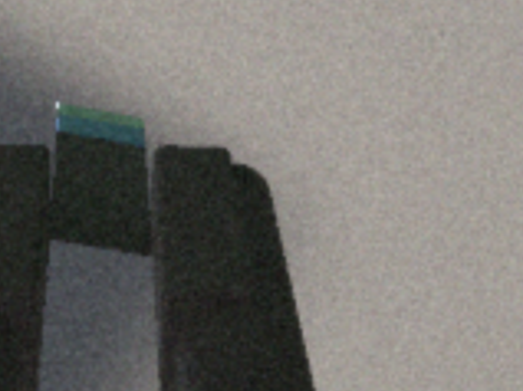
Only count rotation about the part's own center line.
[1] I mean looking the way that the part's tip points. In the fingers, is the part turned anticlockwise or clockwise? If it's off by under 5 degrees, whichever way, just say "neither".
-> Clockwise
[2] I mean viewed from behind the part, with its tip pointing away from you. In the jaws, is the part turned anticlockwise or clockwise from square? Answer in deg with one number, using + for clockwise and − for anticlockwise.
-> 11
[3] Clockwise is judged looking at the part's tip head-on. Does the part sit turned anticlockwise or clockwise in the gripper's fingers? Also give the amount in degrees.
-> 11 degrees anticlockwise
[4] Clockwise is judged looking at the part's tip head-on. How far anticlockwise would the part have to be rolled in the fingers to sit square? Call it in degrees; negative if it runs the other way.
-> -11
